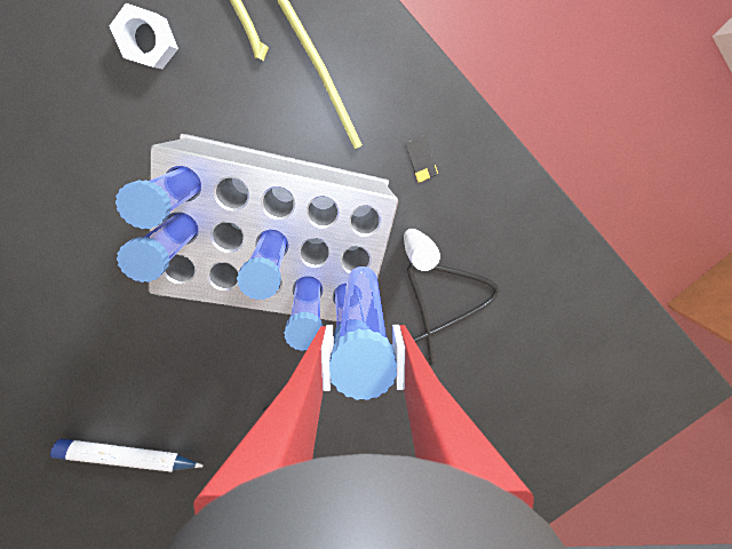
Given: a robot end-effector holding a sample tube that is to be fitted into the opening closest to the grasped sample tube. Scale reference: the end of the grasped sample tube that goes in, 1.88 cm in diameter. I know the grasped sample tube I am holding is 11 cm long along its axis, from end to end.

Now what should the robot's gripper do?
Swing the sample tube's tail end 3 deg right and 10 deg away from the camera, pivoting on its leading end. Move the sample tube 1.1 mm left and 4.1 mm away from the camera. Then push it straight in.
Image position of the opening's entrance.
(356, 260)
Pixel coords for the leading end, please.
(362, 280)
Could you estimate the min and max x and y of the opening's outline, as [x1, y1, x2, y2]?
[342, 247, 369, 272]
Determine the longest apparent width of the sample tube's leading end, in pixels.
27 px
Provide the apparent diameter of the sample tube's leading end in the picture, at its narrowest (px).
26 px
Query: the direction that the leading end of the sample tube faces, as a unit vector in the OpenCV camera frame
[-0.01, -0.26, 0.97]
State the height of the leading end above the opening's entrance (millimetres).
45.3 mm
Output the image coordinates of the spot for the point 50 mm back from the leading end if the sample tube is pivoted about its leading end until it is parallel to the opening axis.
(371, 322)
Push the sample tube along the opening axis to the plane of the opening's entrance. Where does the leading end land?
(356, 254)
